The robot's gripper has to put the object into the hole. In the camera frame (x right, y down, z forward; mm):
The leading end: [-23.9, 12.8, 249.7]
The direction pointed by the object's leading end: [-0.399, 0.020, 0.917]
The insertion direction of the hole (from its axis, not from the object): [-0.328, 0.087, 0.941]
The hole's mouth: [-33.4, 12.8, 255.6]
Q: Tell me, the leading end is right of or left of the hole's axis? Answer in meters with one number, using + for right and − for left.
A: 0.0070
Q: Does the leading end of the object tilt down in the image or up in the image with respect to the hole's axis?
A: Up
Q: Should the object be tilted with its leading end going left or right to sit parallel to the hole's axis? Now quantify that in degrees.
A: Right, 4°
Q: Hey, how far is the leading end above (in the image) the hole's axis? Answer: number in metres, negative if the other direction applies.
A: -0.0005
